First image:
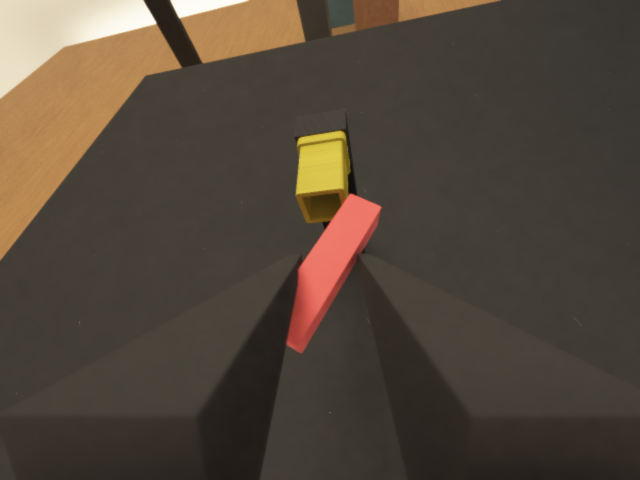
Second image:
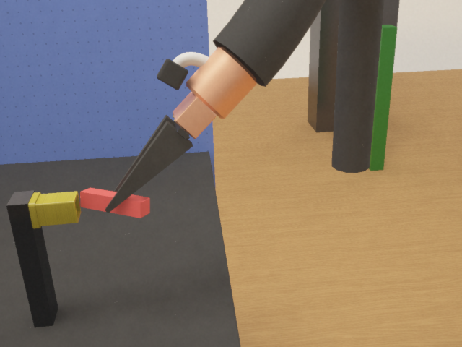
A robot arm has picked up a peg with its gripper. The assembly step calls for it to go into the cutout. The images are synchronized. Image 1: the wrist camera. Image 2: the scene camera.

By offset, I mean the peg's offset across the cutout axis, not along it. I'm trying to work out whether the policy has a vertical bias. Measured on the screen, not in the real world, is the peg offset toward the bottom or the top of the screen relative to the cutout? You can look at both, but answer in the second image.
Top
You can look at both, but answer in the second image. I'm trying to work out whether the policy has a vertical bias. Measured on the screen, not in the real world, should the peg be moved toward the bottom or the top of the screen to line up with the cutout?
Bottom
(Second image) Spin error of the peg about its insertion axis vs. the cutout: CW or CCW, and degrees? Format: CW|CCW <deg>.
CW 10
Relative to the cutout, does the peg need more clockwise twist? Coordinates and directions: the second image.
No.
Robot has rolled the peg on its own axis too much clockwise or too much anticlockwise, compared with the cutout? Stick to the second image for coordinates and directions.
clockwise
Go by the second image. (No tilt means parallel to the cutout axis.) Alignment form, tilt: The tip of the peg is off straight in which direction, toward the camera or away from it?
The tip is off straight by 28° away from the camera.
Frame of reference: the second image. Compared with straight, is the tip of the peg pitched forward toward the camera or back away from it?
The tip is pitched back away from the camera.
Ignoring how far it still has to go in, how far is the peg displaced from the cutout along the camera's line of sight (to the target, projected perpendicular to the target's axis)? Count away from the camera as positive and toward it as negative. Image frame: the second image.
+20.6 mm
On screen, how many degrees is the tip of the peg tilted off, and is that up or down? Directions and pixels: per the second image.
12°, up
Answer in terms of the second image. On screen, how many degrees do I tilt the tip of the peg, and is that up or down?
12°, down
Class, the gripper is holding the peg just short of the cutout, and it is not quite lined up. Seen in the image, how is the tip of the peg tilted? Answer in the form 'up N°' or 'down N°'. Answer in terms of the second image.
up 12°
